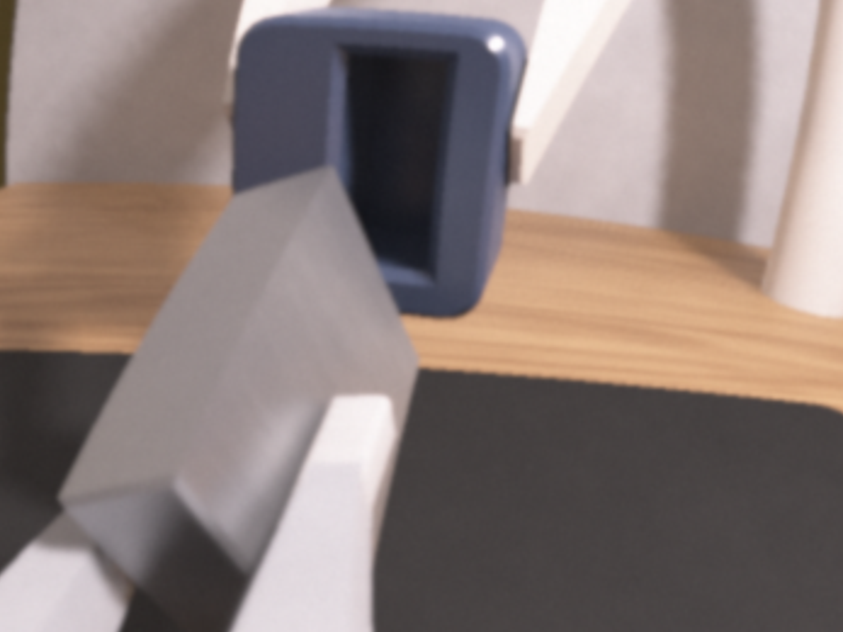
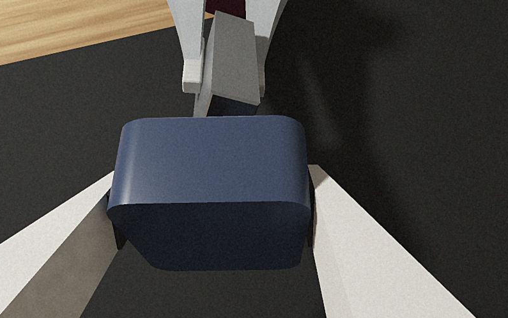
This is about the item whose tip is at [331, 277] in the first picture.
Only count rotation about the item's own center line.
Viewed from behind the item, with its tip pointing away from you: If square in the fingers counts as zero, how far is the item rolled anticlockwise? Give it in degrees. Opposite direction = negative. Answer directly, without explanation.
+13
